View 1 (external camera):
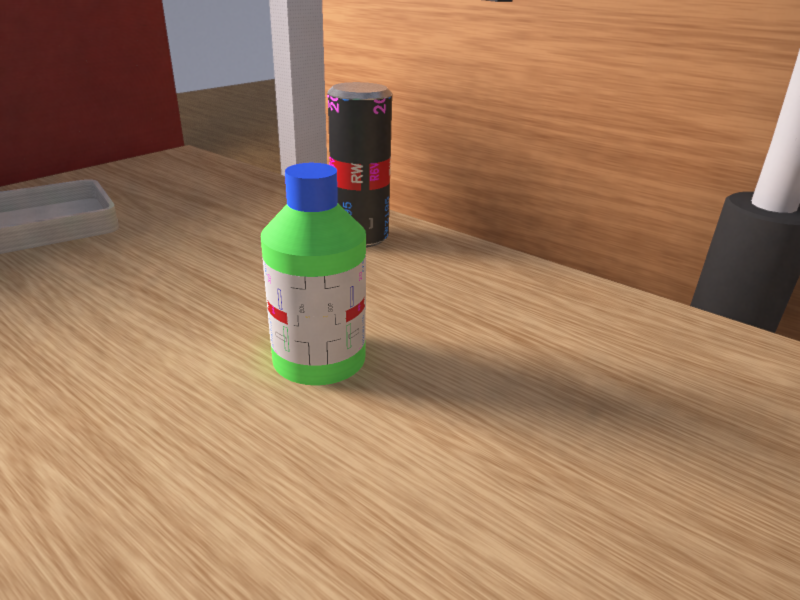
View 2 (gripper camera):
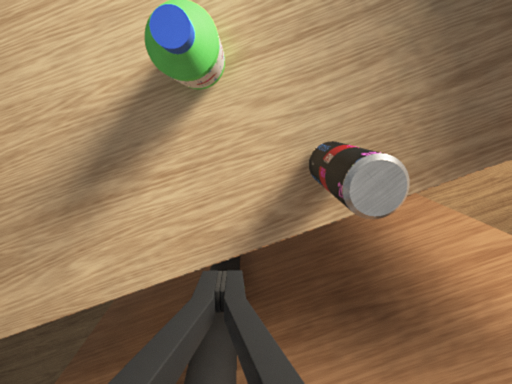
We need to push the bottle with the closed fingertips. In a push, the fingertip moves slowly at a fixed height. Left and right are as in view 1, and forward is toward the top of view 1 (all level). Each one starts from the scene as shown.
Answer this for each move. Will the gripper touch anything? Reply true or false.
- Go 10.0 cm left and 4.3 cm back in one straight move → false
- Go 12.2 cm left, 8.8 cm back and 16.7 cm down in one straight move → true
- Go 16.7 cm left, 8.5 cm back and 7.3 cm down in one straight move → false
